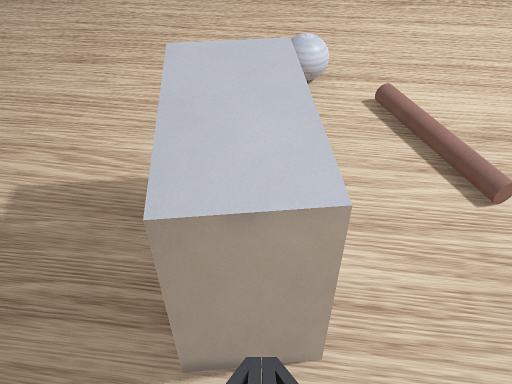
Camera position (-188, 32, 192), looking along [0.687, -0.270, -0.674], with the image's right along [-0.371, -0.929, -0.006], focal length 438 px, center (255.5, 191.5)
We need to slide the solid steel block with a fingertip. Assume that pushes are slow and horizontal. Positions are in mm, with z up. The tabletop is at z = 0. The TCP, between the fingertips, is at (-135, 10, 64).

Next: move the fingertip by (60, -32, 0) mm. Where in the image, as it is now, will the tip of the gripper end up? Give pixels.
(279, 216)

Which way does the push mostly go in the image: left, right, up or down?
up

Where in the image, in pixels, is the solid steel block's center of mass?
(240, 193)

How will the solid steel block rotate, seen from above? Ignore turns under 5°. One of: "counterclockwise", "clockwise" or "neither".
counterclockwise

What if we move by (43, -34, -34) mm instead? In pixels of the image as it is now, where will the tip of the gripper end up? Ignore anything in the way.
(296, 296)

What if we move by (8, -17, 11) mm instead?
(302, 320)

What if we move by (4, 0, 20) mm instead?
(255, 334)

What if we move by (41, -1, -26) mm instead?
(224, 315)

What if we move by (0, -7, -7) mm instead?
(282, 383)
